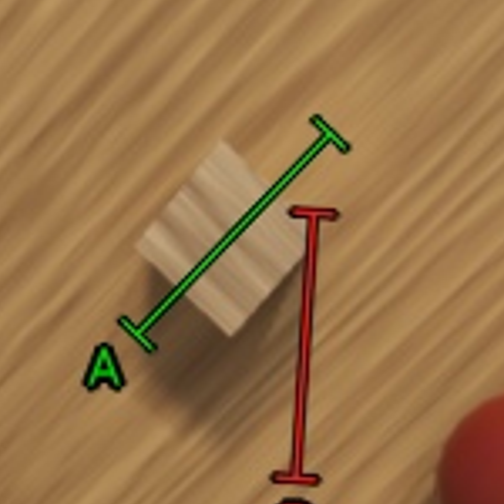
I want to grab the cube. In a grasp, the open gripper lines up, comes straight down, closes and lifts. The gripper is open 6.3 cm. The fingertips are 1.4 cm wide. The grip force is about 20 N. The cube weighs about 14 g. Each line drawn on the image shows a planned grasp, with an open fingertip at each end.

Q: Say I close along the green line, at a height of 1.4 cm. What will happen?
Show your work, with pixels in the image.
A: Open fingertips: (137, 334) and (330, 133)
Way in: clear.
The fingers overlap it by 1.5 cm from their tips.
Width at the pads: 2.9 cm
Once gripped, the pads press on it head-on.
Weight: about 14 g
Center of mass: (229, 238), 0.0 cm horizontally from the middle of where it's gripped
The pads can hold that.
Answer: It's held firmly, and lifts cleanly.
